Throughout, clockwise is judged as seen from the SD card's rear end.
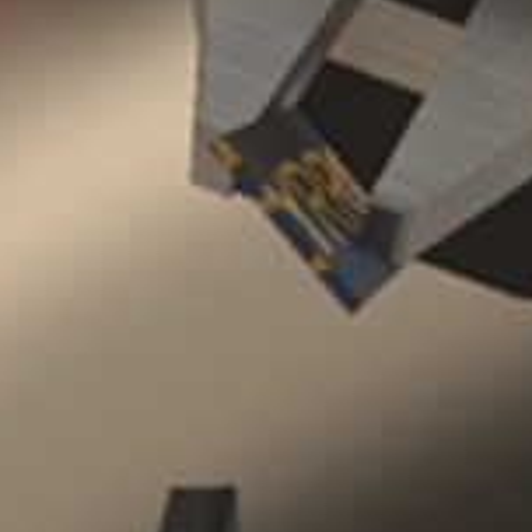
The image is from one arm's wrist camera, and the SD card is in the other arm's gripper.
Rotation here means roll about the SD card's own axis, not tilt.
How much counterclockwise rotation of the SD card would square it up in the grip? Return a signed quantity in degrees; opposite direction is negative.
-29
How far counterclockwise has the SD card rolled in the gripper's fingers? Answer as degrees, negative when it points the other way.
29
